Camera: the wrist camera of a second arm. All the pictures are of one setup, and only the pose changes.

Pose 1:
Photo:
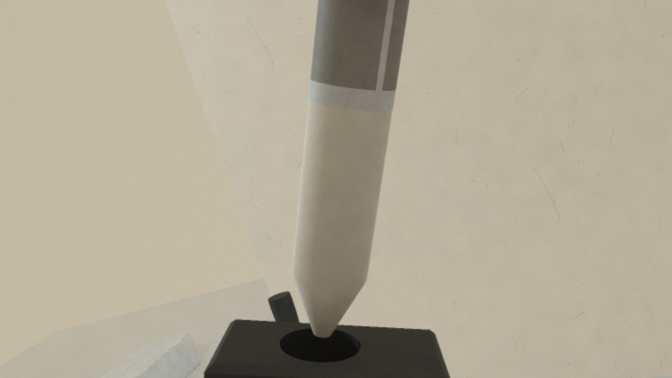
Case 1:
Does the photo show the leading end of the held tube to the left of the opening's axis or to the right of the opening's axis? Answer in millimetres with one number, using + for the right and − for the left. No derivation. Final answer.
0

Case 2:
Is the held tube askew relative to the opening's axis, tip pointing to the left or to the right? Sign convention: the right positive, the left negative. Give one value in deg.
-4

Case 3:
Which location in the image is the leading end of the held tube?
(322, 332)

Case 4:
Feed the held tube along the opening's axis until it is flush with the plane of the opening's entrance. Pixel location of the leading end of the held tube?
(322, 334)

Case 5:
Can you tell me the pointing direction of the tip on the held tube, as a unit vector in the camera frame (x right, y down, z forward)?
[-0.11, 0.93, 0.36]

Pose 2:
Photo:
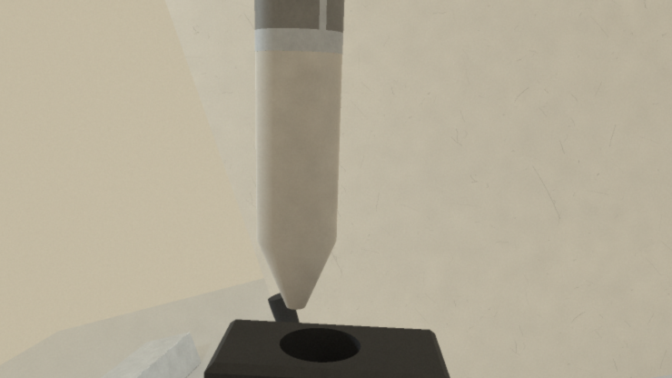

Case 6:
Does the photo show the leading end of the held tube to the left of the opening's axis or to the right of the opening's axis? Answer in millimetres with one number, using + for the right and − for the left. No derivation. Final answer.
-5

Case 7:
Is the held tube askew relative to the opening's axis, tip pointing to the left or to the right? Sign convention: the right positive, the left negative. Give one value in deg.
+1

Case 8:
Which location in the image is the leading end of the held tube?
(295, 306)

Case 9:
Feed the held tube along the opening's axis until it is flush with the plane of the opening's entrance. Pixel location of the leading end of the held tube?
(294, 344)

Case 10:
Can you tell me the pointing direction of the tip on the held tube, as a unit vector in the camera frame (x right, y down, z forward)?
[-0.03, 0.96, 0.27]

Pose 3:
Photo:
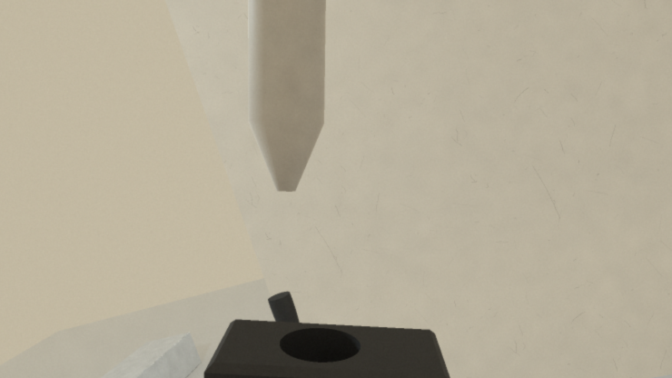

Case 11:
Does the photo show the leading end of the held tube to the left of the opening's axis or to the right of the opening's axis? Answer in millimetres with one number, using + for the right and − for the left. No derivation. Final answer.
-7

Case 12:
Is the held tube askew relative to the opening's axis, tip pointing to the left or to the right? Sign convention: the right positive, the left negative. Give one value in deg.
+1

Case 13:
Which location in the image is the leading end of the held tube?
(286, 191)

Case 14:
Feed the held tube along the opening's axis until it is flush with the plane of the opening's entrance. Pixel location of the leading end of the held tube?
(283, 324)

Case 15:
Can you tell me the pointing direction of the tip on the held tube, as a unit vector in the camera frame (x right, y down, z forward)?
[-0.02, 0.99, 0.13]

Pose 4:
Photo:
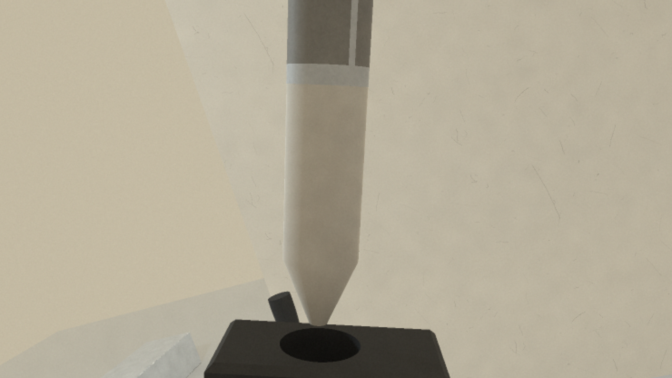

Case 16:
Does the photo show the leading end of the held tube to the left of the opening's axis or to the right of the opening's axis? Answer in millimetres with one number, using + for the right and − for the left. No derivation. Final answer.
-1

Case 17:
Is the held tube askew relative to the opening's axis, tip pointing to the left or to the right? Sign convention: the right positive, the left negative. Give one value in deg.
0

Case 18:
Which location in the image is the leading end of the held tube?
(318, 322)

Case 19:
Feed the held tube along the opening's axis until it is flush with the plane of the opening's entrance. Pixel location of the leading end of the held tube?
(317, 335)

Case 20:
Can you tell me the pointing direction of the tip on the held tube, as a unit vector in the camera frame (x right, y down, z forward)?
[-0.04, 0.97, 0.26]

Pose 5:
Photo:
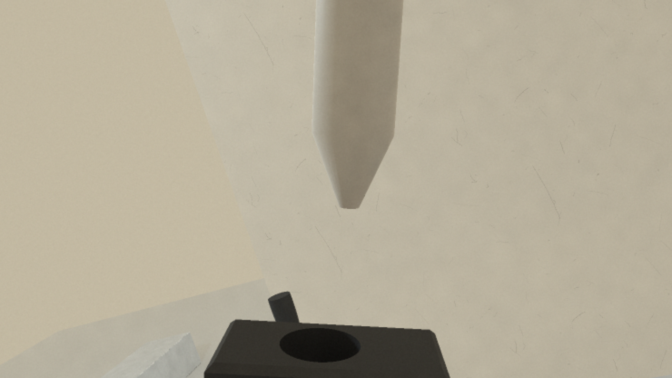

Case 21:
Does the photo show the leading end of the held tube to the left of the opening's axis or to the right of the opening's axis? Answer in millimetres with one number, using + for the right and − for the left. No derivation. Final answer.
+4

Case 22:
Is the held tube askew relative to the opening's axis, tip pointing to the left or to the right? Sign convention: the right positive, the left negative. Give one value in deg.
0

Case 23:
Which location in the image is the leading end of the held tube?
(349, 207)

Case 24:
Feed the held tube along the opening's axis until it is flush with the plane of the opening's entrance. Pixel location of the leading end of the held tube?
(342, 343)

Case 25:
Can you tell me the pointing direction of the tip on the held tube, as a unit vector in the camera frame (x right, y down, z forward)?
[-0.04, 0.97, 0.26]

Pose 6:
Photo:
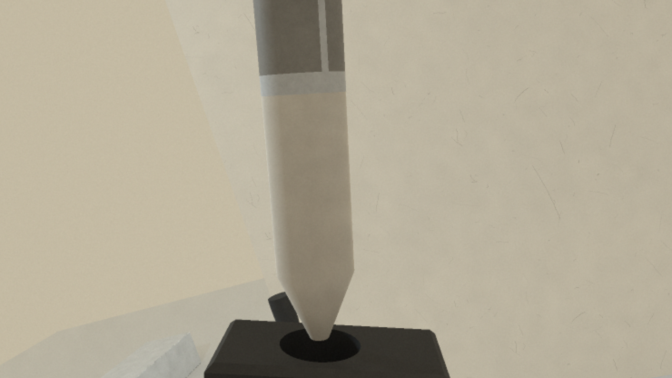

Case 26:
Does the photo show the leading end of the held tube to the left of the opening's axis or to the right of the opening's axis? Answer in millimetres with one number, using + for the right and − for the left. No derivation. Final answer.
0

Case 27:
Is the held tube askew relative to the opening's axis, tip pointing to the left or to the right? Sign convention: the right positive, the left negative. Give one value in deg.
+6

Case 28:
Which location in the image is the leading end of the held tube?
(319, 336)

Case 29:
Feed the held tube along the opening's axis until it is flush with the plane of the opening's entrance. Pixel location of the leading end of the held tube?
(319, 343)

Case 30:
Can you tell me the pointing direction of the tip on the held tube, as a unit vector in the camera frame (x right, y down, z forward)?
[0.06, 0.96, 0.26]

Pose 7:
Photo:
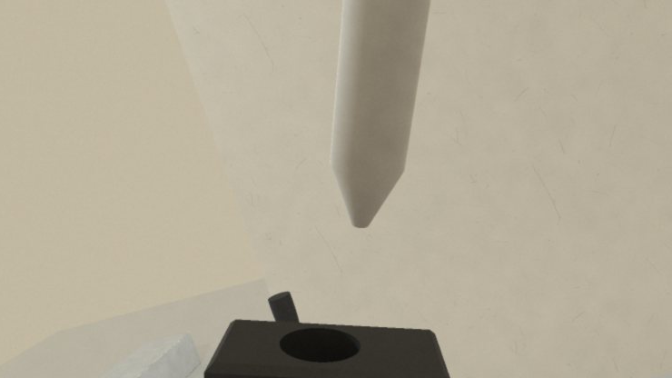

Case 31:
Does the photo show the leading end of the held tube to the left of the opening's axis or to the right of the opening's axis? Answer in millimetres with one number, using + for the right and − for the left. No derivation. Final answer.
+7

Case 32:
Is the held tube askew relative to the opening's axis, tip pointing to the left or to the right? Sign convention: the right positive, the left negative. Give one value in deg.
-3

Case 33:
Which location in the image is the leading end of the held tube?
(360, 223)

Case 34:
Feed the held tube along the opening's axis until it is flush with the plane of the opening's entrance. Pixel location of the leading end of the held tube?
(354, 320)

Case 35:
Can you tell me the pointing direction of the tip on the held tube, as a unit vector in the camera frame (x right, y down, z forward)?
[-0.08, 0.86, 0.51]

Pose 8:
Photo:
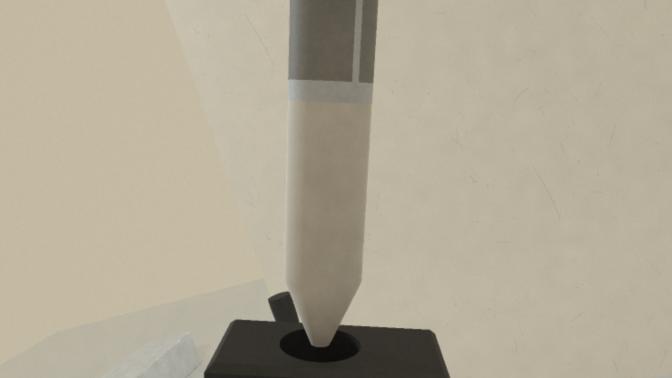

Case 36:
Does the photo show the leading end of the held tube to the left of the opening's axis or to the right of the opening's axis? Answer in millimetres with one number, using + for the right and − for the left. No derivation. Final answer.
0

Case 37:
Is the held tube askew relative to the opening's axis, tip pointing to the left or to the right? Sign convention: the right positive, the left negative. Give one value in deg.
0

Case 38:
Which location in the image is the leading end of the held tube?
(320, 343)

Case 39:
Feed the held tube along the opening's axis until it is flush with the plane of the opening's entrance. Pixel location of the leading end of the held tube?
(320, 344)

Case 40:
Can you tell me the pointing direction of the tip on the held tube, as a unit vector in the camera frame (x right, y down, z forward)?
[-0.04, 0.97, 0.26]
